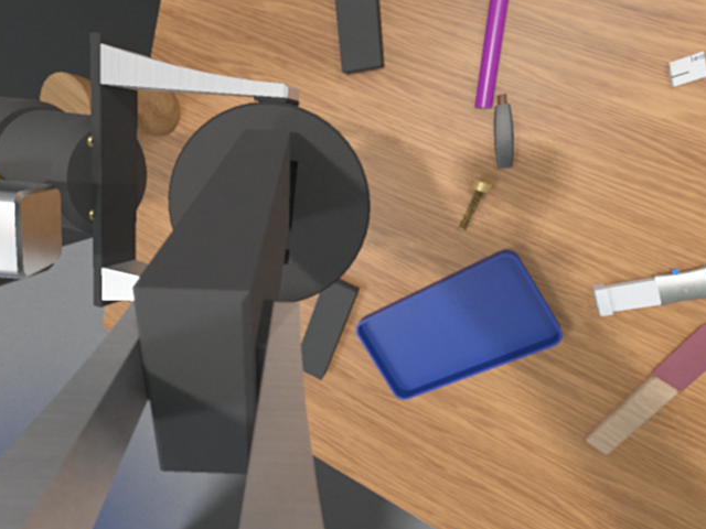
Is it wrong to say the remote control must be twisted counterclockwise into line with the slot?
Yes
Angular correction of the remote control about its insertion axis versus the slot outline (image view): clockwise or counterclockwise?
clockwise
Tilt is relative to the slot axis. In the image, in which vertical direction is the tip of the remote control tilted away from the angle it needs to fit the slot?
Up
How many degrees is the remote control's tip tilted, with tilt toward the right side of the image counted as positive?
-3°
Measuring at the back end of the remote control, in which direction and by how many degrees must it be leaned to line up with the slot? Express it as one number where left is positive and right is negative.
+3°
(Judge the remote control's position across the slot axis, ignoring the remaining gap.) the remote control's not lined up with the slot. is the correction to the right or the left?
to the left
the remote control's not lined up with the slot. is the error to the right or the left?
to the right
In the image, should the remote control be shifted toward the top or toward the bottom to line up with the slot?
Toward the bottom
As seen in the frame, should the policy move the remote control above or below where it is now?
Below
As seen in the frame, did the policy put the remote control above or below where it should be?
Above
